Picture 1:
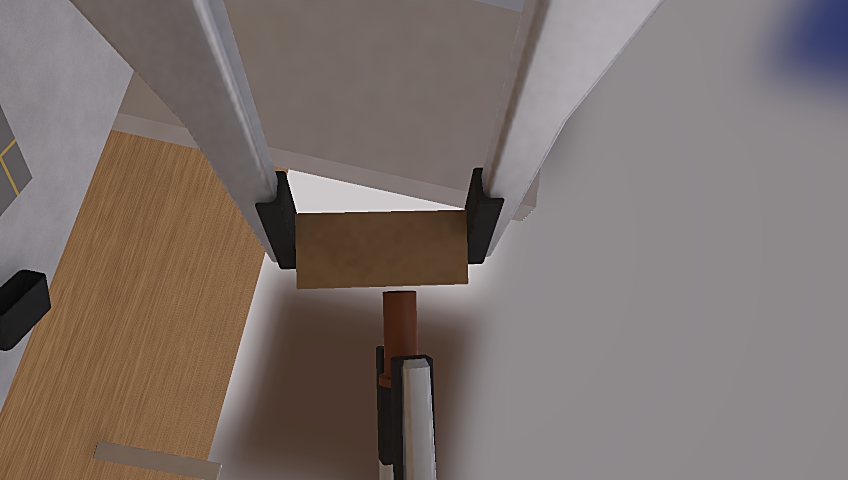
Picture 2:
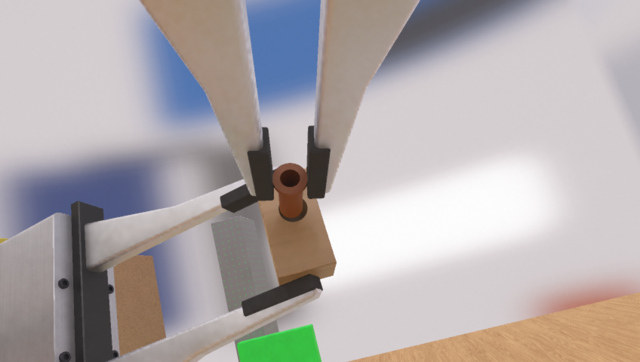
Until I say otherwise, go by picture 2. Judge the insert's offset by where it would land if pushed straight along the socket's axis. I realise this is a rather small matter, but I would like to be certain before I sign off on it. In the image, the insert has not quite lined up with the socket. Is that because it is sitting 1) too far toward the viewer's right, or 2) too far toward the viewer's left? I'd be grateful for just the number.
2

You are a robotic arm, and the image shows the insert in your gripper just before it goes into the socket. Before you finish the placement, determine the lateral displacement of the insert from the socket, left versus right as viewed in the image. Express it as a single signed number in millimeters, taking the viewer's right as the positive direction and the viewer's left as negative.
-0.7 mm
